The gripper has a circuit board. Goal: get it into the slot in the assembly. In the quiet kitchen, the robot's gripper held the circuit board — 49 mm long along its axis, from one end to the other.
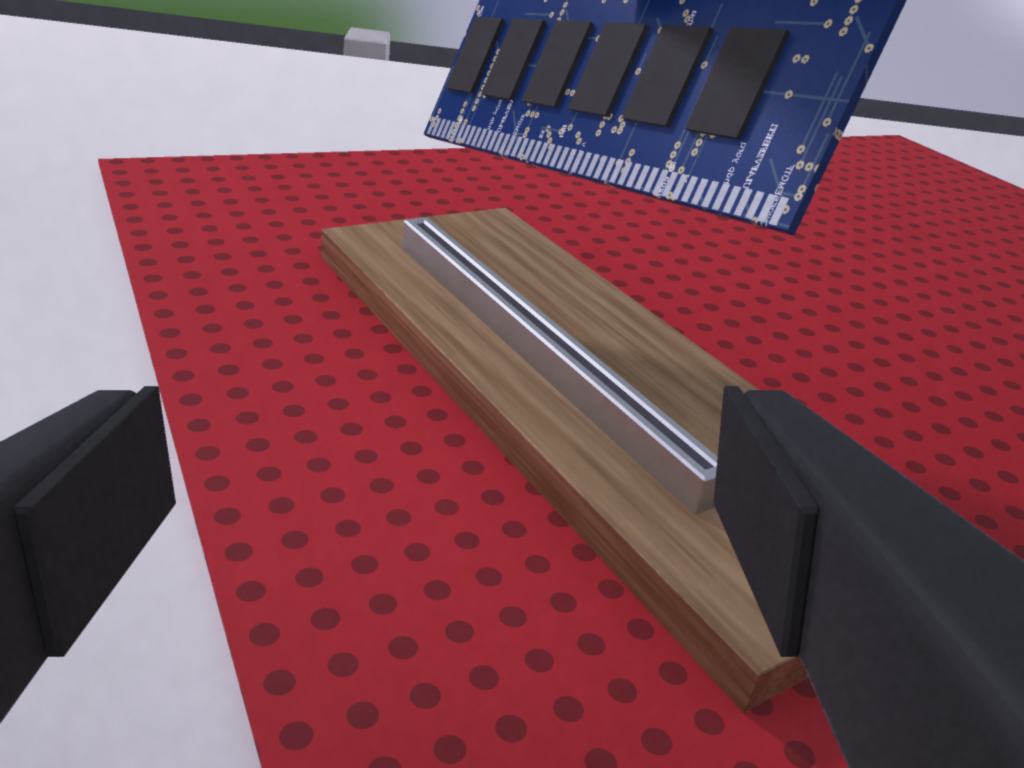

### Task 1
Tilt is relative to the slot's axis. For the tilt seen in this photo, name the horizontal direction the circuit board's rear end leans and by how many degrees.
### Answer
Right, 15°
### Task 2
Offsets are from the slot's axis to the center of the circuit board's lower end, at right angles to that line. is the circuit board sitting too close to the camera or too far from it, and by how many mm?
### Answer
too close to the camera, 7.3 mm
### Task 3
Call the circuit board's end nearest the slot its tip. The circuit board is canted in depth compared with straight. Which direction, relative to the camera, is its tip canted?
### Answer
Toward the camera
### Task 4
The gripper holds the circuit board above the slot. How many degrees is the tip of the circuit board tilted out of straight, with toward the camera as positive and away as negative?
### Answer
+26°
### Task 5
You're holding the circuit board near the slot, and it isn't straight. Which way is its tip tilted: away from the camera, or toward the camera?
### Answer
toward
